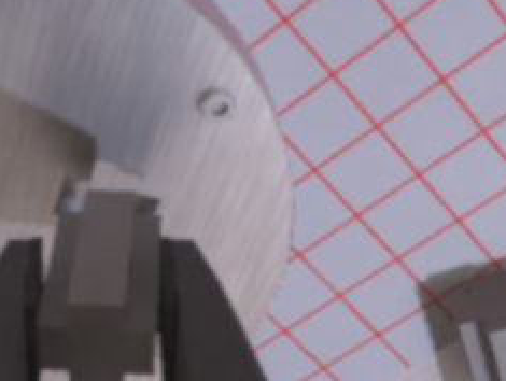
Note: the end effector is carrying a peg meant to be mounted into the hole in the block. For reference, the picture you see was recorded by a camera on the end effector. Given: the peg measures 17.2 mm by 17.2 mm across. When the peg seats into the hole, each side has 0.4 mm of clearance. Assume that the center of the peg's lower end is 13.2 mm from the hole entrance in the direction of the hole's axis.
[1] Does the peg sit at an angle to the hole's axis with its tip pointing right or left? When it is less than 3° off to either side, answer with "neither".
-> Right
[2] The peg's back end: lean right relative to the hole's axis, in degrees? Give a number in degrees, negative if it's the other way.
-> -3.6
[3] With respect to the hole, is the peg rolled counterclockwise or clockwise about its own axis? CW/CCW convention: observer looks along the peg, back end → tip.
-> Counterclockwise
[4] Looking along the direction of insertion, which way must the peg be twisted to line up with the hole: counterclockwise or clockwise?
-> clockwise
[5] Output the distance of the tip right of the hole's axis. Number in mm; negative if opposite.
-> 0.8
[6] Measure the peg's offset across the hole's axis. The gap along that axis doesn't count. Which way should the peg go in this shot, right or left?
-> It should go left.
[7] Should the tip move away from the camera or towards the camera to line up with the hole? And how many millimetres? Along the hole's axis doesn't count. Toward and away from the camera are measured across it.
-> 3.2 mm away
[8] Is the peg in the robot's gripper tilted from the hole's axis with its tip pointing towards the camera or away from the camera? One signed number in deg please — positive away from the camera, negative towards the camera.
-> 0.2
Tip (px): [110, 233]
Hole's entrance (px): [106, 206]
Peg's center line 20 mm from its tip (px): [101, 306]
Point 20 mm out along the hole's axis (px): [105, 272]
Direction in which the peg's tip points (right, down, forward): [0.08, -0.55, 0.83]
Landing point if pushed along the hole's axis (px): [111, 191]
